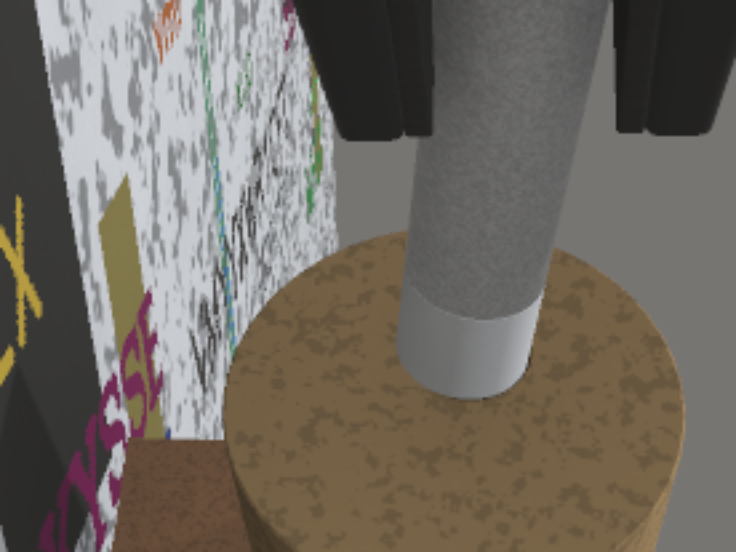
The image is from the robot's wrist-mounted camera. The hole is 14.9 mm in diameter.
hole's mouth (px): (467, 349)
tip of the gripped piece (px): (461, 351)
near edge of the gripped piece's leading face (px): (461, 401)
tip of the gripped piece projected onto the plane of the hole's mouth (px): (460, 399)
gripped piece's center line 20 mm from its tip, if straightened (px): (464, 215)
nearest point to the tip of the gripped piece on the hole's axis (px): (469, 299)
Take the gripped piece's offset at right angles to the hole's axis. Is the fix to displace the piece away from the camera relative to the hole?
Yes
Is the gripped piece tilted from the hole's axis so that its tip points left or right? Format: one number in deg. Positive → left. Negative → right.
6
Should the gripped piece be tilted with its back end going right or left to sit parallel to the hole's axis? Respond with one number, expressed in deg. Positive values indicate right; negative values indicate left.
-6
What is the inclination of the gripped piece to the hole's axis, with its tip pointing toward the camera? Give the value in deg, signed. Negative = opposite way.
5
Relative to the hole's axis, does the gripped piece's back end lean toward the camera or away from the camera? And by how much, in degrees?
away, 5°
